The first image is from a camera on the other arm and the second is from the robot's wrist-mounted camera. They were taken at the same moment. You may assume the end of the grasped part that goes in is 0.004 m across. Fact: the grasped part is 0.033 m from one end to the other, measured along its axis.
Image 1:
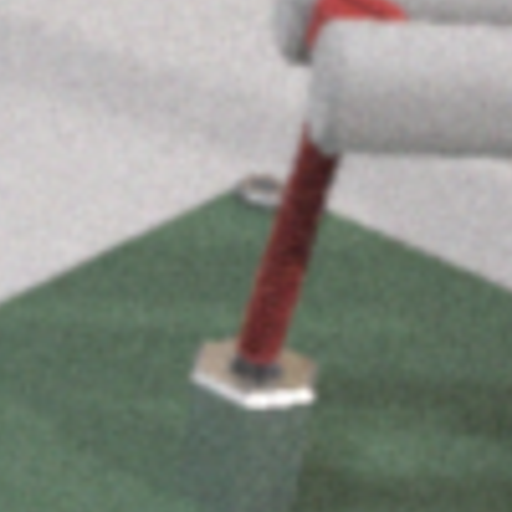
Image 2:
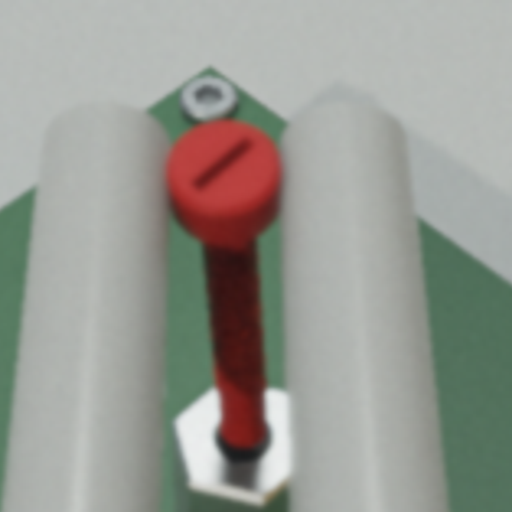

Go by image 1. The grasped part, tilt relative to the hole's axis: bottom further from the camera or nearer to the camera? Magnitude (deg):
Further, 1°
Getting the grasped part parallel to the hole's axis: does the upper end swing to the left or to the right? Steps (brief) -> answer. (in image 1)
Bottom at [257, 352]
30 mm back along its center line: [353, 42]
If it were straight, that would be at [307, 30]
The difference has a component of 46.9 px to the right
At about 12.57 px/mm, that's 46.9 / 12.57 = 3.7 mm
Its upper end leans asin(3.7 / 30) = 7° that way, so its bottom points to the left
Final answer: Left
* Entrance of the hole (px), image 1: [255, 367]
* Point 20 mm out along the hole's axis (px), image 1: [288, 158]
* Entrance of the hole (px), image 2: [243, 436]
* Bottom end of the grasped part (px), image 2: [244, 424]
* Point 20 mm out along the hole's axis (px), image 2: [244, 264]
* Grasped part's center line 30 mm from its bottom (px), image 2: [225, 192]
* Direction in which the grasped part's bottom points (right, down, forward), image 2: [0.05, 0.75, 0.66]
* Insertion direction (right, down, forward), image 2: [0.00, 0.82, 0.57]
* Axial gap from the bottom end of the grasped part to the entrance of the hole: 1.5 mm
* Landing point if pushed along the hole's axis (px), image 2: [244, 436]
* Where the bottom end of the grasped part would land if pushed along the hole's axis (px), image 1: [255, 367]
